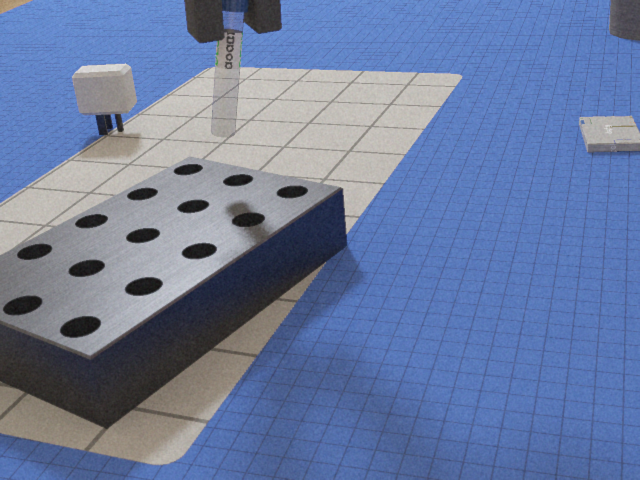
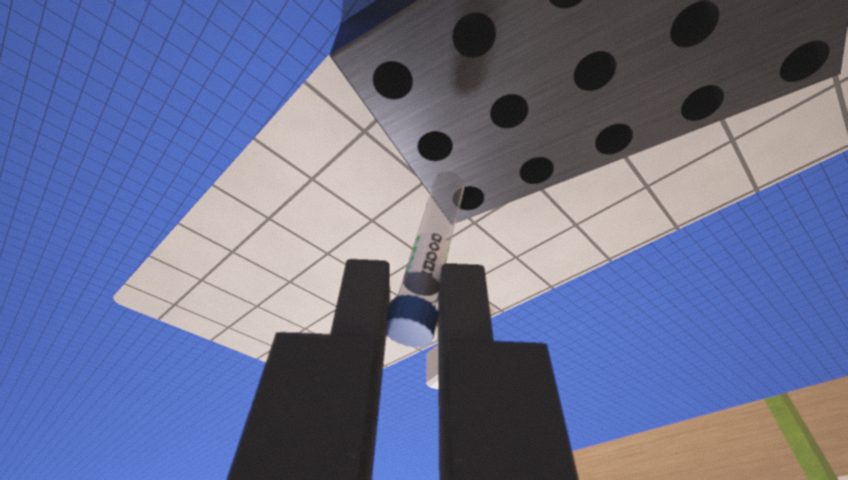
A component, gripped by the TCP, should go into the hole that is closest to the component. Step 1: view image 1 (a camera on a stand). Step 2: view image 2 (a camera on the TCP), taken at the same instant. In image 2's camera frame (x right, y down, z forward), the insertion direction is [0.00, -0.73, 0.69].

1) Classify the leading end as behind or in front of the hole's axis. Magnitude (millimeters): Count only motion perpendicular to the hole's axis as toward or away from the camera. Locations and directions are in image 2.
In front, 1.0 mm

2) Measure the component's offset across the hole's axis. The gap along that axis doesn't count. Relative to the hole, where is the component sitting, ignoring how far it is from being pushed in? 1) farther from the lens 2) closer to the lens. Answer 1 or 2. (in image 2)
2
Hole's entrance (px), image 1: (238, 180)
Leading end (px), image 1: (222, 134)
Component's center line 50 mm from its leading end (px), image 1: (229, 35)
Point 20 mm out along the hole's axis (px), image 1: (233, 144)
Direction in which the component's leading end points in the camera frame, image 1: [-0.11, 0.93, 0.36]
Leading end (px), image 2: (449, 182)
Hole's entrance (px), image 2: (435, 146)
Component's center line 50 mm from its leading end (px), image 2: (422, 278)
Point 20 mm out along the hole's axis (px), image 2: (435, 174)
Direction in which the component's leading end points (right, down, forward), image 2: [0.21, -0.72, 0.67]
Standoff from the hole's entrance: 27.2 mm
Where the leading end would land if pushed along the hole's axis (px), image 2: (447, 144)
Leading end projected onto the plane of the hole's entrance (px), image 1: (229, 183)

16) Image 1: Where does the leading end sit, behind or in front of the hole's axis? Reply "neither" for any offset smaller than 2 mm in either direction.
In front

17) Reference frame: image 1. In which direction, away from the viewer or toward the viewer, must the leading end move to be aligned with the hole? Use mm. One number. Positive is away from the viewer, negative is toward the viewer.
3.0
